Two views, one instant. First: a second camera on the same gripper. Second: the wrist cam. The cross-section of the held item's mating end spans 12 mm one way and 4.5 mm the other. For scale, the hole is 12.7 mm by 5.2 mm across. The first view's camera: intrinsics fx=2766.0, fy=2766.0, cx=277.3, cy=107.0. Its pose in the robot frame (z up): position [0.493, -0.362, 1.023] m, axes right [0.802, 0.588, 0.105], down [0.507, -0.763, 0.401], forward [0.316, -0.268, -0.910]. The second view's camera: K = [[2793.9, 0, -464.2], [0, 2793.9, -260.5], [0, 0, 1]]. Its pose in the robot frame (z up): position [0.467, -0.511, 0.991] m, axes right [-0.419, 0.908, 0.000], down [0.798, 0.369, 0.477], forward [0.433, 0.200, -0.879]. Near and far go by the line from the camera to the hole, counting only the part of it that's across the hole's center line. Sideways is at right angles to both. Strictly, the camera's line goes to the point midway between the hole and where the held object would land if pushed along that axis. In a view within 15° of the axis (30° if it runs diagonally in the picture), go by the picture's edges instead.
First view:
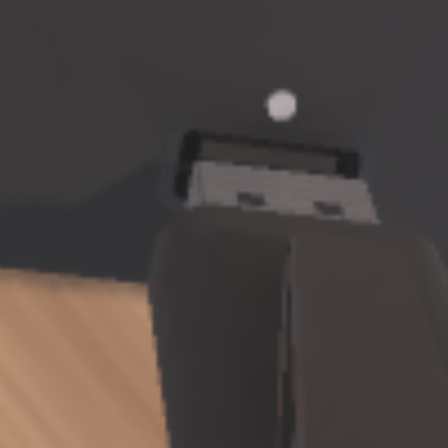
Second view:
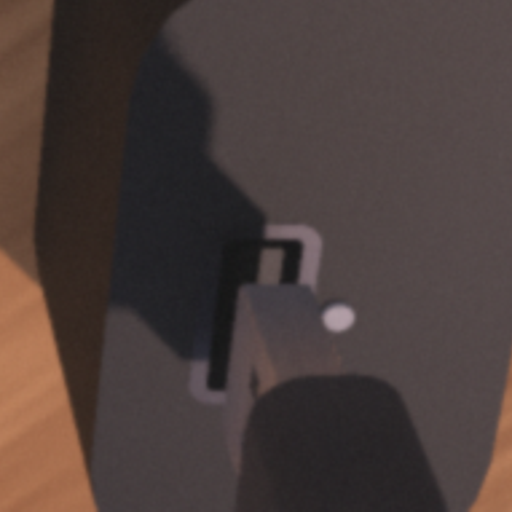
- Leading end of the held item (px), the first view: [275, 198]
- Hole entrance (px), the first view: [267, 174]
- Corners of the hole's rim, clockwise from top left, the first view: [184, 129], [363, 151], [349, 218], [171, 196]
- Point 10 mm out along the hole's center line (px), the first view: [282, 237]
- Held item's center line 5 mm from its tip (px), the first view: [282, 230]
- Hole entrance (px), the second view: [254, 315]
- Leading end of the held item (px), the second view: [264, 355]
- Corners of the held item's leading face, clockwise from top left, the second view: [239, 282], [310, 280], [289, 425], [220, 427]
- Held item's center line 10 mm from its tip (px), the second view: [303, 465]
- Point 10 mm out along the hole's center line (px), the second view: [290, 421]
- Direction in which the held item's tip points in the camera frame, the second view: [-0.01, -0.48, 0.88]
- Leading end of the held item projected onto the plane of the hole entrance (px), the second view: [251, 317]
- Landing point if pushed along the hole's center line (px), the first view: [269, 176]
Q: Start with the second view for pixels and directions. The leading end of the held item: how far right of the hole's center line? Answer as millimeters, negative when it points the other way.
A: -0.2
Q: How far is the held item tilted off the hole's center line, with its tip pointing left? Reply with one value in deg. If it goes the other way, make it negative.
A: +1
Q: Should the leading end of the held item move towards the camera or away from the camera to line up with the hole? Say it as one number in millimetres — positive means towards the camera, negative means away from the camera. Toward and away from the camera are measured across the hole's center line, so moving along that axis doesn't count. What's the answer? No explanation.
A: +0.1
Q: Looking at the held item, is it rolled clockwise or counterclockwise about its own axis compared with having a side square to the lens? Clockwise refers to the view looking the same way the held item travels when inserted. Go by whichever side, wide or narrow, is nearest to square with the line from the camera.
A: Clockwise
